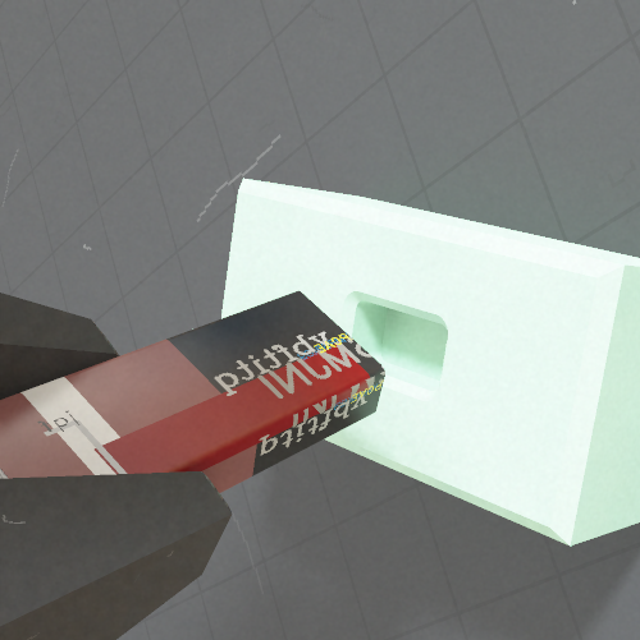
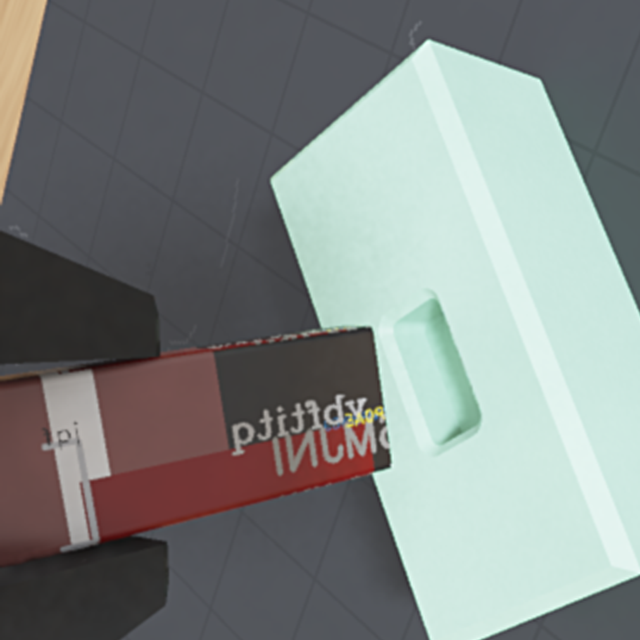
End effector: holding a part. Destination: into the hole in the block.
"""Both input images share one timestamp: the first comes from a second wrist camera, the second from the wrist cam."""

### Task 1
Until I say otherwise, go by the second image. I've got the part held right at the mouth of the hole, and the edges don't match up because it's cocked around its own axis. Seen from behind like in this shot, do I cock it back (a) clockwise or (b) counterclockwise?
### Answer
b

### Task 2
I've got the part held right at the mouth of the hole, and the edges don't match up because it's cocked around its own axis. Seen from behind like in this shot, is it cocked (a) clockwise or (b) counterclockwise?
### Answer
a

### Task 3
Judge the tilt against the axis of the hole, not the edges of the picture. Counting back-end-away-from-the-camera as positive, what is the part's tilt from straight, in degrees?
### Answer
20 degrees

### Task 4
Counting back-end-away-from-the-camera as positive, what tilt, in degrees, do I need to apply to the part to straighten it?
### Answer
-20 degrees

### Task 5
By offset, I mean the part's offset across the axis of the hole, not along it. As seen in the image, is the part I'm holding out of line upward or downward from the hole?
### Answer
downward

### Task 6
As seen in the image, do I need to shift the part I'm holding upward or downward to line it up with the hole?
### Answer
upward

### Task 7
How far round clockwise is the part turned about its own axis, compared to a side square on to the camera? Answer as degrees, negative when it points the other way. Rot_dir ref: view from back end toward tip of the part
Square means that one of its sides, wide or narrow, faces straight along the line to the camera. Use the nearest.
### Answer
8

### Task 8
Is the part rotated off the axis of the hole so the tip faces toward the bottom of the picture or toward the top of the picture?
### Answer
up

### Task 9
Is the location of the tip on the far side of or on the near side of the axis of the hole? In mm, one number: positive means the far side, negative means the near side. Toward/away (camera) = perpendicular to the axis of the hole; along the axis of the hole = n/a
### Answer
-0.7

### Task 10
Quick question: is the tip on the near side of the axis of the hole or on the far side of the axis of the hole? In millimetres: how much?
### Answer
near side, 0.7 mm
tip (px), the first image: [335, 351]
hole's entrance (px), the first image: [389, 344]
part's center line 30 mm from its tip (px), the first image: [74, 466]
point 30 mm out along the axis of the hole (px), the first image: [165, 349]
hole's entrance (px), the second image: [428, 372]
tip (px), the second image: [368, 396]
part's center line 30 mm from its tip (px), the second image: [58, 458]
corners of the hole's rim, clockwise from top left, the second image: [383, 325], [429, 294], [477, 422], [428, 450]
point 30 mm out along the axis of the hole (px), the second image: [203, 387]
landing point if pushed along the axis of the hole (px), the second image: [434, 390]
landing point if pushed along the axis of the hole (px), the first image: [401, 350]
